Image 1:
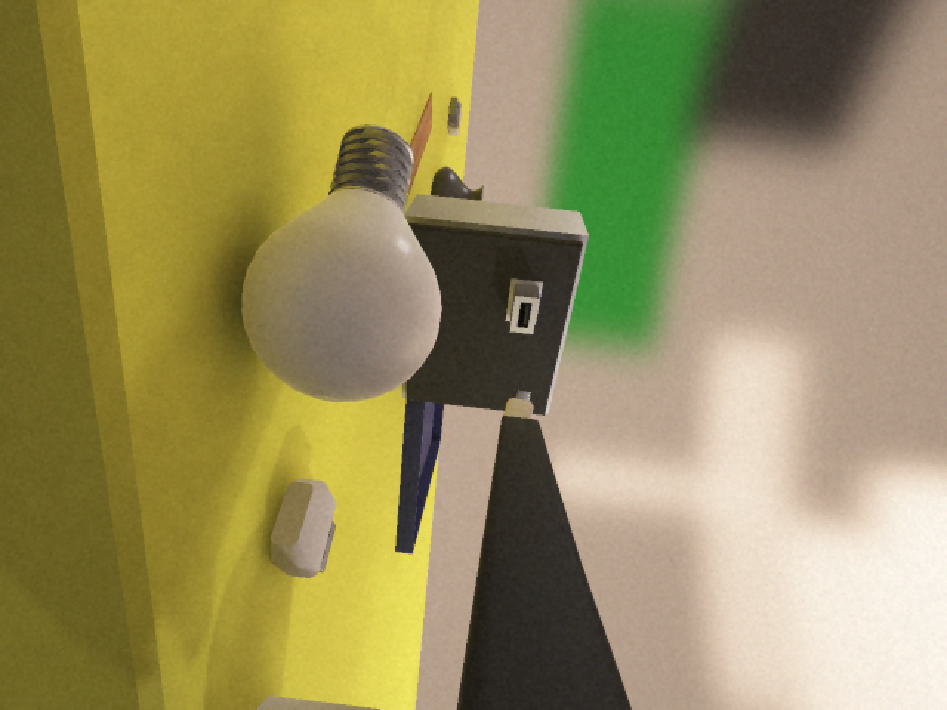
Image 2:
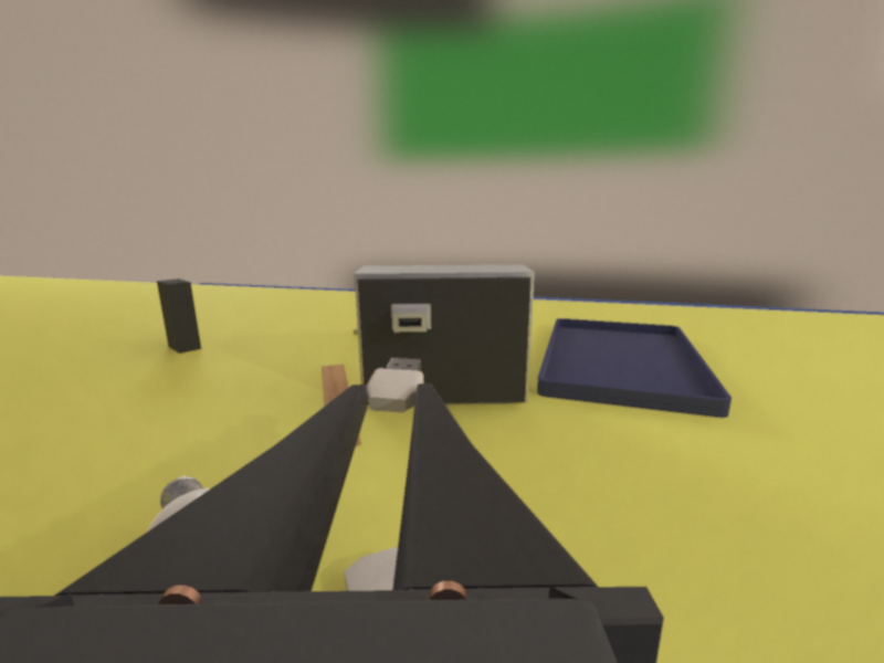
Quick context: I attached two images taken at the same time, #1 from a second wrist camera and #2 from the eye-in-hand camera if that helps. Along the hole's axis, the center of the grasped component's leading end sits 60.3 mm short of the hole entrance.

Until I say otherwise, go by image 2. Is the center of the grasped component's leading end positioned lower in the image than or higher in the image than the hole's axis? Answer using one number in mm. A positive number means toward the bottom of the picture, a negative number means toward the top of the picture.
1.8

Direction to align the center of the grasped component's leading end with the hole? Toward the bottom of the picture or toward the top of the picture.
up

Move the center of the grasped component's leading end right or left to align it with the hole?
left

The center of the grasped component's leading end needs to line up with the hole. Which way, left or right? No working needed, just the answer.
left

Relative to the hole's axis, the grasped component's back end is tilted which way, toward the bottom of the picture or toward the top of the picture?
down

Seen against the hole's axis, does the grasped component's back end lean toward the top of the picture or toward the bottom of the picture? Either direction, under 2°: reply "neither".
down

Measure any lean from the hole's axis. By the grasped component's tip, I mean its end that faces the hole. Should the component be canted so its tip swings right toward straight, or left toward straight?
Left

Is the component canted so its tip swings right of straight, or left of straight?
Right
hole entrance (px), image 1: (524, 315)
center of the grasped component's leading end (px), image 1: (521, 406)
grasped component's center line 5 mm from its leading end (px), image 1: (519, 413)
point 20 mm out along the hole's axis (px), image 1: (525, 339)
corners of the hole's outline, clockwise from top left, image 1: (520, 302), (532, 303), (527, 328), (516, 327)
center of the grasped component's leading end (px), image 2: (406, 363)
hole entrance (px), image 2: (409, 322)
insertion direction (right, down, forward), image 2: [-0.01, -0.27, 0.96]
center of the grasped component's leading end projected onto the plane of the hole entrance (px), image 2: (413, 325)
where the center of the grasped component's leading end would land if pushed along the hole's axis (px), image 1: (519, 318)

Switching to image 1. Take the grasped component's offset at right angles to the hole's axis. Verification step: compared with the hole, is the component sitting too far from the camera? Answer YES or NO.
YES
